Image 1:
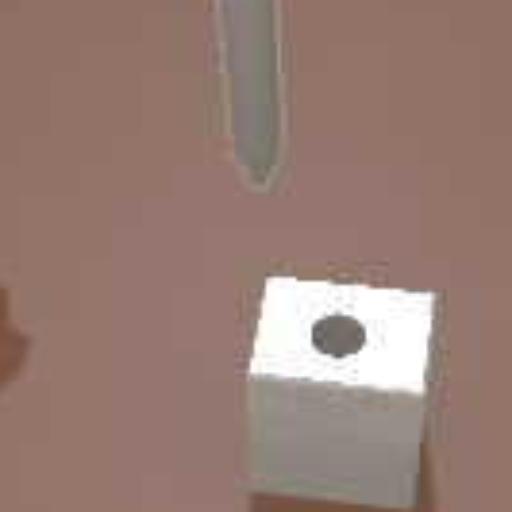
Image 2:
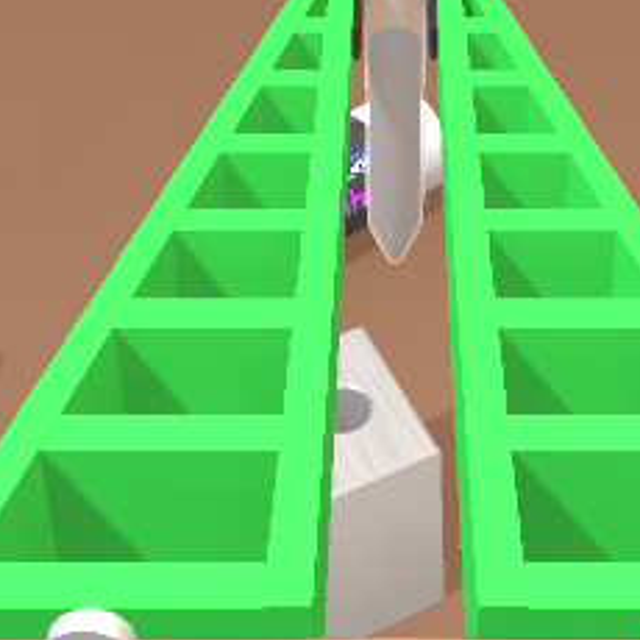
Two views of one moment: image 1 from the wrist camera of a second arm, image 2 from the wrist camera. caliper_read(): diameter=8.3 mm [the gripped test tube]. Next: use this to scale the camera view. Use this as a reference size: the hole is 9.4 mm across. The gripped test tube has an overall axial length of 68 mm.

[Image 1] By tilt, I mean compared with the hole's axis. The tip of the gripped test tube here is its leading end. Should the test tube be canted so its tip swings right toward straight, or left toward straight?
Left

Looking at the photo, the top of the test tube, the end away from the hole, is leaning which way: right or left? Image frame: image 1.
left

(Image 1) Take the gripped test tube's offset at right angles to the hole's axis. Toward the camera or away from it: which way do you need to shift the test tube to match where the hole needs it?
Away

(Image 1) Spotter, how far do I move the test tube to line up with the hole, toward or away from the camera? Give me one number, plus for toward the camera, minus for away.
-3 mm

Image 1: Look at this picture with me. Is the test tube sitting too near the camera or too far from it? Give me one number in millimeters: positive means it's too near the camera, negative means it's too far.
+3 mm

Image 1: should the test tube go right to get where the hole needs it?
yes
